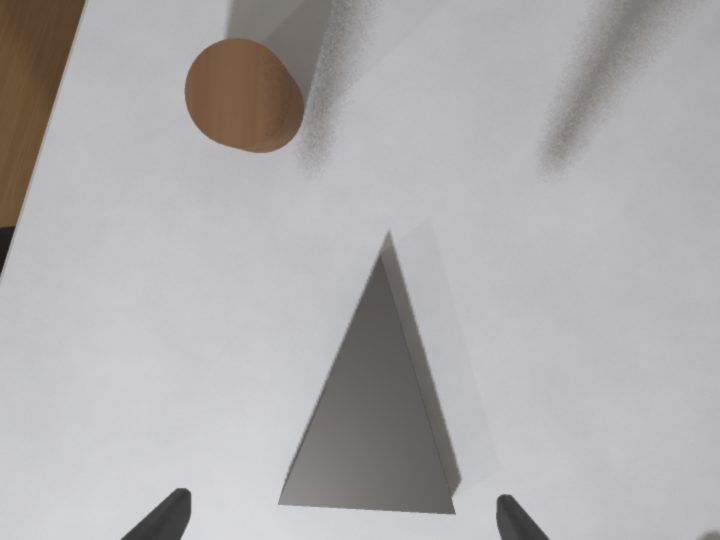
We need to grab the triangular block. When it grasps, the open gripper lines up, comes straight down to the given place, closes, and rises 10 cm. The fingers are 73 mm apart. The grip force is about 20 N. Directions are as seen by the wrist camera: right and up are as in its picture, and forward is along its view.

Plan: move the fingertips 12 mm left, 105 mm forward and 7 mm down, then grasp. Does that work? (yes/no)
no

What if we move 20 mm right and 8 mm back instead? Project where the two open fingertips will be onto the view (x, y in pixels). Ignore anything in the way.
(269, 514) and (590, 521)

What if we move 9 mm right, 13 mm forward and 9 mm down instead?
(239, 518) and (521, 524)
